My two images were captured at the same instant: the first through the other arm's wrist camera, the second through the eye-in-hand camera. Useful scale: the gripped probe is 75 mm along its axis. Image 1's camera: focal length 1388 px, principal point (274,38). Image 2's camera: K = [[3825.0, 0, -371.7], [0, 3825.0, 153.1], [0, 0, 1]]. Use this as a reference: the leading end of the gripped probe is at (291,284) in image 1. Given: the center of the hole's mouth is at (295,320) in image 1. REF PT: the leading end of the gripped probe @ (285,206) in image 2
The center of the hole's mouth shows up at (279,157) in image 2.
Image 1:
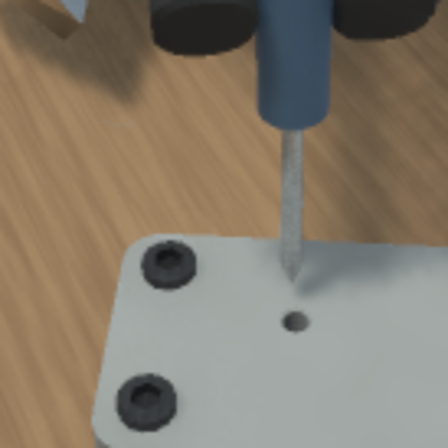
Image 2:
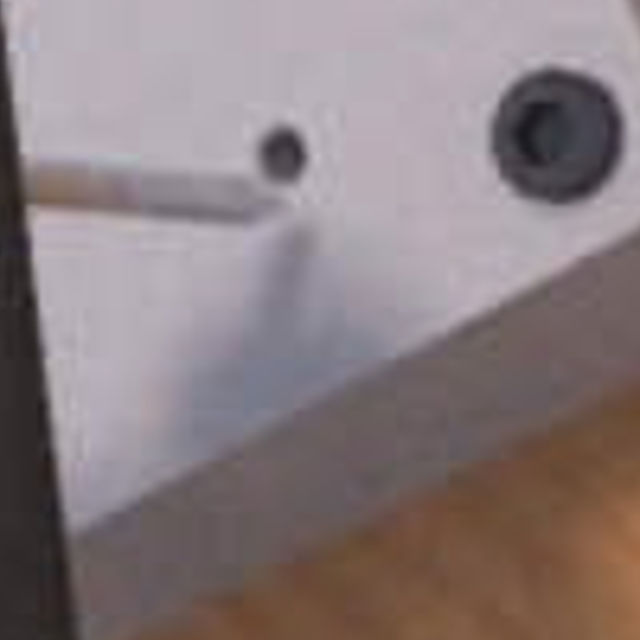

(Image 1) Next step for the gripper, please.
Shift the gripped probe 0.6 mm to the right and 3.2 mm nearer to the camera. Then slide it straight in.
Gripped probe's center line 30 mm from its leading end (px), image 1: (293,80)
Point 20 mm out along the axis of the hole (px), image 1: (297,192)
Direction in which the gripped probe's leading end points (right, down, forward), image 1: [0.00, 0.78, 0.63]
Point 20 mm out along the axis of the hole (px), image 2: (23,129)
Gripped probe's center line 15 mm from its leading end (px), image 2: (94,188)
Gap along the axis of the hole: 2.3 mm
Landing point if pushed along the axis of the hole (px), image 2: (312,208)
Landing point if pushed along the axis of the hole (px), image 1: (290,297)
